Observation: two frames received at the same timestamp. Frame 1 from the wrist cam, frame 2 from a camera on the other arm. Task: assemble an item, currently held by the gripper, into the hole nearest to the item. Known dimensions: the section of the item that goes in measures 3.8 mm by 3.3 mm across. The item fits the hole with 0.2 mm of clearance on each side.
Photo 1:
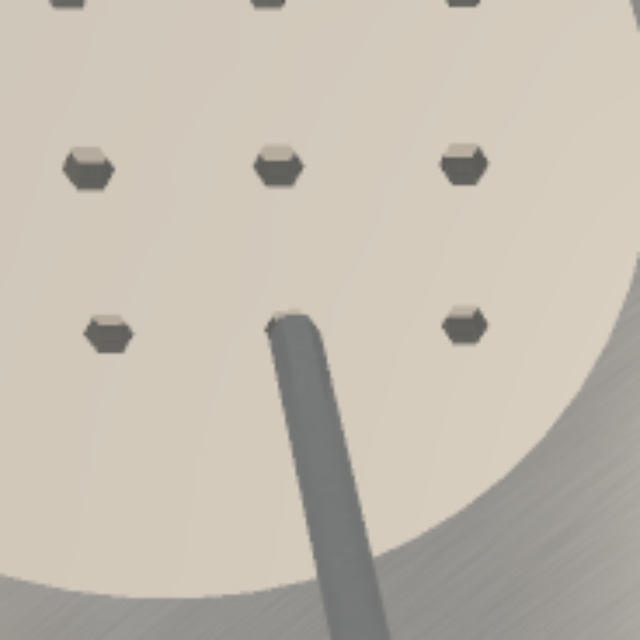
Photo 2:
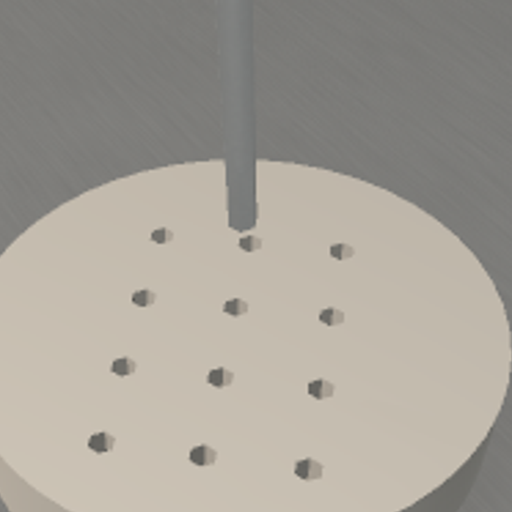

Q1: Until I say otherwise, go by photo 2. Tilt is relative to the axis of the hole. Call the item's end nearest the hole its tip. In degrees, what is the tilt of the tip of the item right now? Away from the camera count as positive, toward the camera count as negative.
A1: +4°
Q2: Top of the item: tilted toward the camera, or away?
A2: Toward
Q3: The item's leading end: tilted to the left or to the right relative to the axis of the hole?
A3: Right
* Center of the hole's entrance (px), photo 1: (278, 166)
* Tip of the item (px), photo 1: (294, 333)
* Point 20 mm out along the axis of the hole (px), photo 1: (289, 295)
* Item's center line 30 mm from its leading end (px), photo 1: (351, 597)
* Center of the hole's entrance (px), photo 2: (220, 377)
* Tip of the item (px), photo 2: (242, 223)
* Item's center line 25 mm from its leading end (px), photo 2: (236, 51)
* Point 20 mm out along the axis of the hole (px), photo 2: (222, 277)
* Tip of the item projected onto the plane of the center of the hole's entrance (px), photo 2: (236, 379)
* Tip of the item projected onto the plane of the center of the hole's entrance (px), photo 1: (277, 137)
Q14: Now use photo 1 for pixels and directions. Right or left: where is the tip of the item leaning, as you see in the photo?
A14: left
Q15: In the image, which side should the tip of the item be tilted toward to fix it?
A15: Right
